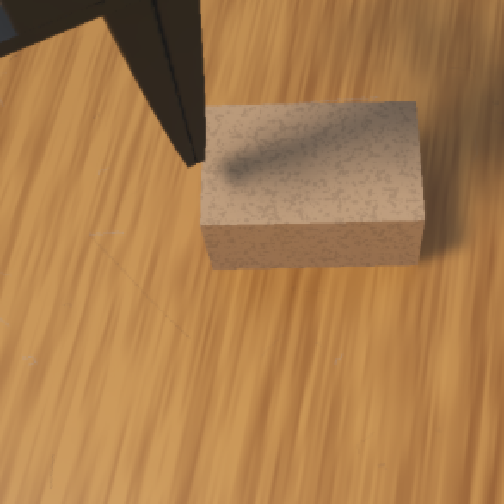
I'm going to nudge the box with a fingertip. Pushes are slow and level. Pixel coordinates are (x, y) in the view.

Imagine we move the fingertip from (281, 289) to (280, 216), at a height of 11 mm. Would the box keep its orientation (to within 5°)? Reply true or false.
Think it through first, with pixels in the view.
In the view, it goes mostly up.
The center of mass is at (312, 187). Projected to the push's height, it's at (313, 196).
The push's line passes left of the center of mass.
Pushing up, left of the center of mass, turns it clockwise.
Answer: false
